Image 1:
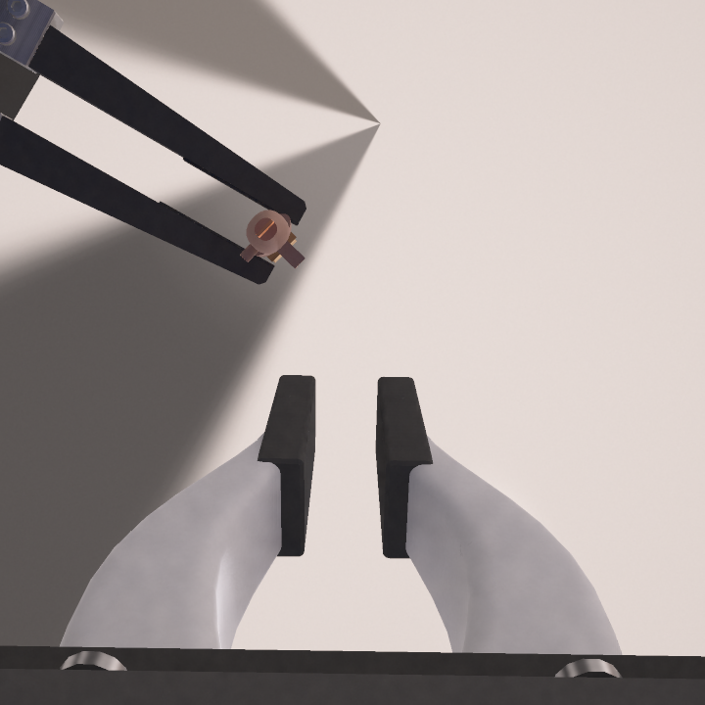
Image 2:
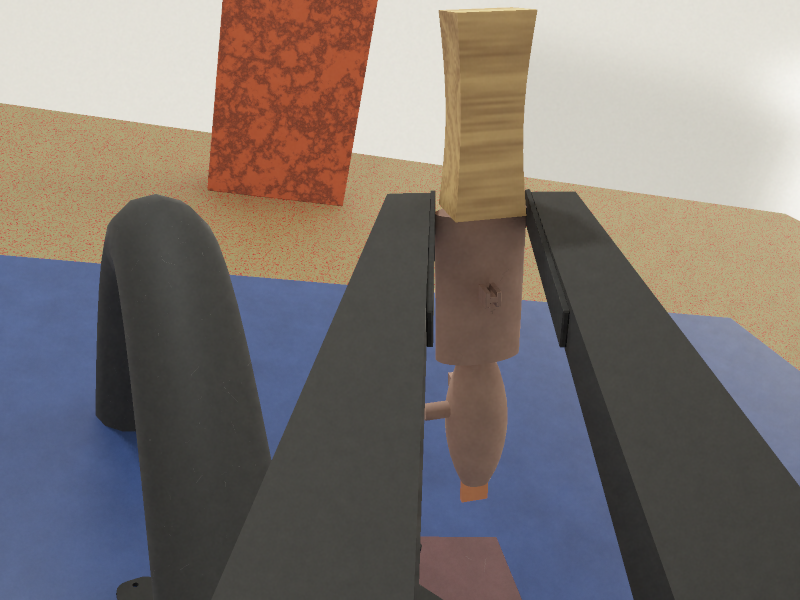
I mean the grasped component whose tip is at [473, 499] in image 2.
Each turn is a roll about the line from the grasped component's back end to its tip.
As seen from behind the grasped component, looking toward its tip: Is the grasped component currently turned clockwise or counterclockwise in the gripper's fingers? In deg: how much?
15° counterclockwise
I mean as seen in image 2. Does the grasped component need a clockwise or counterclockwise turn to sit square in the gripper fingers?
Clockwise
